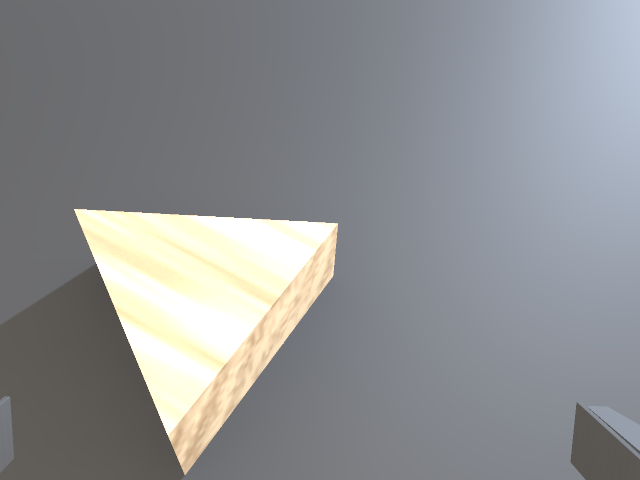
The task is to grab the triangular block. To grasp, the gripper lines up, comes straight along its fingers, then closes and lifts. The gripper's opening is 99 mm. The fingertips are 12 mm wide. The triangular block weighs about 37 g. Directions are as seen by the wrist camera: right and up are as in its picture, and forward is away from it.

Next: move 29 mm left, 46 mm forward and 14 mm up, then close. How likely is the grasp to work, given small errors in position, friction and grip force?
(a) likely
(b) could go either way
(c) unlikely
c

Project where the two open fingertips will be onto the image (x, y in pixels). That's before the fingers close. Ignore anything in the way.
(0, 310) and (383, 316)

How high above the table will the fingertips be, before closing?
21 mm

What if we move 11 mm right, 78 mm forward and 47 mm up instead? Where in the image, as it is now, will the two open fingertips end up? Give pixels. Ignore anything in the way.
(186, 193) and (497, 200)

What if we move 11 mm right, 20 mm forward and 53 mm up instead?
(119, 140) and (582, 152)
